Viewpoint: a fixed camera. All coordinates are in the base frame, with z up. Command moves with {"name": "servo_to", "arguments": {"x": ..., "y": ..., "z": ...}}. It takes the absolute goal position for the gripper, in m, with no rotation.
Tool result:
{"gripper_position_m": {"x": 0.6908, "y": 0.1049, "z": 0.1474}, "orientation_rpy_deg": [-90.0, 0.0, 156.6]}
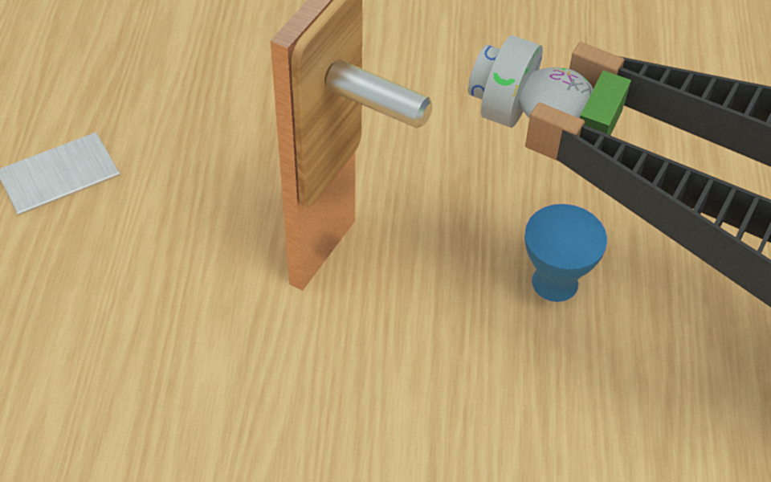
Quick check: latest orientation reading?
[-90.0, 0.0, 156.6]
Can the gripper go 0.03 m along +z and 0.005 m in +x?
{"name": "servo_to", "arguments": {"x": 0.6958, "y": 0.1049, "z": 0.1774}}
